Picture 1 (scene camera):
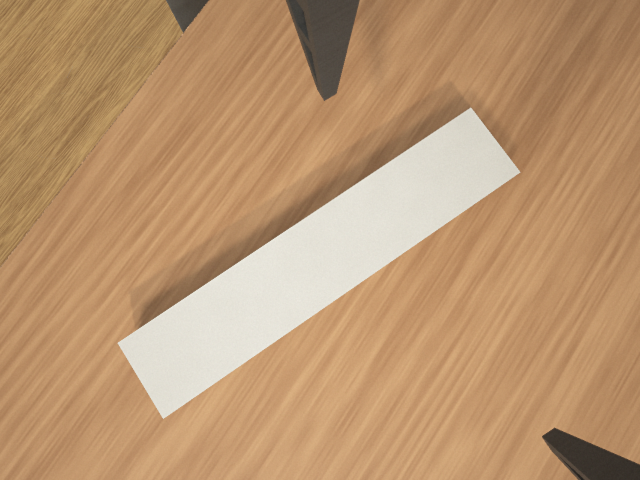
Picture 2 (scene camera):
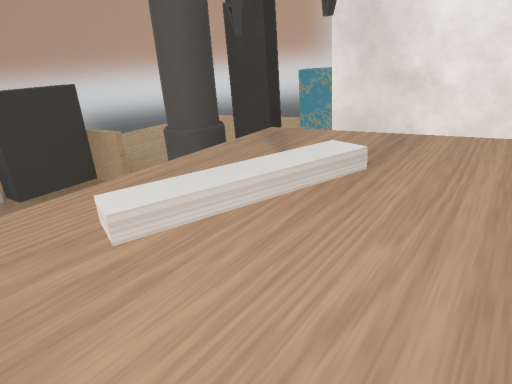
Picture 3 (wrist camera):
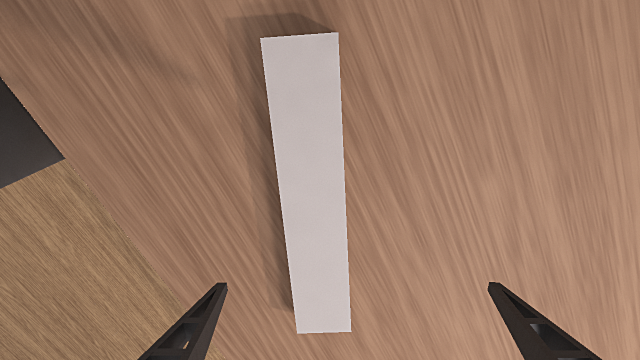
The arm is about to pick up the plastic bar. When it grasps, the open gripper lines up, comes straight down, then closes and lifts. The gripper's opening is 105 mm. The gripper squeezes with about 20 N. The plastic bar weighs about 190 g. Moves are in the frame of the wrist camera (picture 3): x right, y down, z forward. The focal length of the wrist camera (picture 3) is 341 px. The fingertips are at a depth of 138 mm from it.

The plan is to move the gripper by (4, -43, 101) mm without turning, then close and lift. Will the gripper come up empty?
No

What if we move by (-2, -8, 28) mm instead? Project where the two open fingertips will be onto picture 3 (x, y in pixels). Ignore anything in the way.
(239, 252) and (456, 252)

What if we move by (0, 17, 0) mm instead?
(227, 328) and (488, 329)
